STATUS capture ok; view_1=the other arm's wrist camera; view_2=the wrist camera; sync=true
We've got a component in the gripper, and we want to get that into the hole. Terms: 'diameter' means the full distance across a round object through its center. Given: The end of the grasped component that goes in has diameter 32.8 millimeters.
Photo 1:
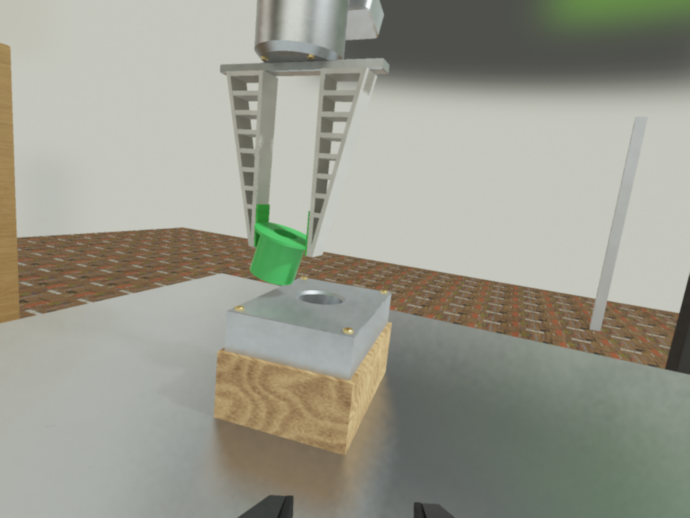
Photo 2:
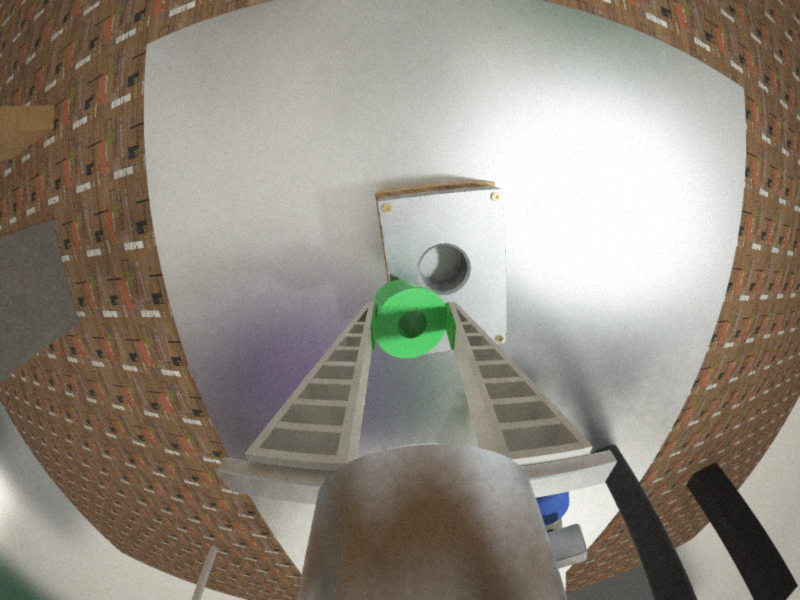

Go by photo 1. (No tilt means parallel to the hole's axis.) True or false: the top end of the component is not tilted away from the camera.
True

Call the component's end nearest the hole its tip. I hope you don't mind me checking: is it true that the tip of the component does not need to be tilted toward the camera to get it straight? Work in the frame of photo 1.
No

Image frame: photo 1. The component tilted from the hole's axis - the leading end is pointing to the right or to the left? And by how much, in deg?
Left, 13 degrees

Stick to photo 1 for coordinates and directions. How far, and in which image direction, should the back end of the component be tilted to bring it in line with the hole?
13° to the left
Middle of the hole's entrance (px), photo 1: (320, 297)
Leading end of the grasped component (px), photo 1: (272, 274)
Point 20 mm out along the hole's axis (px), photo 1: (323, 271)
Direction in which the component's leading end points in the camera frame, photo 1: [-0.34, 0.90, 0.26]
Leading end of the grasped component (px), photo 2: (397, 303)
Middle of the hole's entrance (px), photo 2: (444, 269)
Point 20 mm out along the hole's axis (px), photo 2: (448, 279)
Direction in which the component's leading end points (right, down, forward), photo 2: [-0.27, -0.37, 0.89]
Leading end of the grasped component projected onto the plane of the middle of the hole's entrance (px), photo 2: (397, 295)
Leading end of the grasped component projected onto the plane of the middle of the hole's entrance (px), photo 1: (270, 293)
